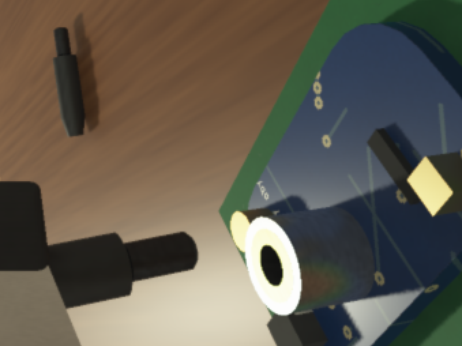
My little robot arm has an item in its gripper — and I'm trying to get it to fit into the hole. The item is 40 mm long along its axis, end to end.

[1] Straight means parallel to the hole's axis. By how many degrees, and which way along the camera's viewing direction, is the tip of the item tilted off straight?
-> 4.1° toward the camera
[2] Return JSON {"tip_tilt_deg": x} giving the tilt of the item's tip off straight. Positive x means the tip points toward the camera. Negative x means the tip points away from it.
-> {"tip_tilt_deg": 4.1}
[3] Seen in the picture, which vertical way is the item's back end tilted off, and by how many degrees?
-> Down, 1.8°
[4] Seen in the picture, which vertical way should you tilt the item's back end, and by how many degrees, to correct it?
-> Up, 1.8°
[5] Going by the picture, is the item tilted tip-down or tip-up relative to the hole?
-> tip-up
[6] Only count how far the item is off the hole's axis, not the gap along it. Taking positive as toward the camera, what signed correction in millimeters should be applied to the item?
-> +1 mm
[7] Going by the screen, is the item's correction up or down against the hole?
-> The correction is down on the screen.
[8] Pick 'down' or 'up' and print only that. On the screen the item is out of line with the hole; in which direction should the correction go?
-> down
